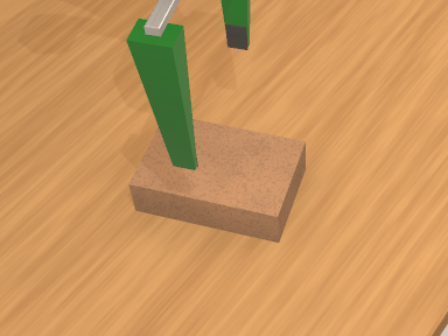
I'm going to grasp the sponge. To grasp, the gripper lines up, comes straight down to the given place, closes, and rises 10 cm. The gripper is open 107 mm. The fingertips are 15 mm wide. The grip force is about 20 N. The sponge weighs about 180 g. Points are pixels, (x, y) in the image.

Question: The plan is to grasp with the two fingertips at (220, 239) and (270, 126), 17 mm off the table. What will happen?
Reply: It's held firmly, and lifts cleanly.
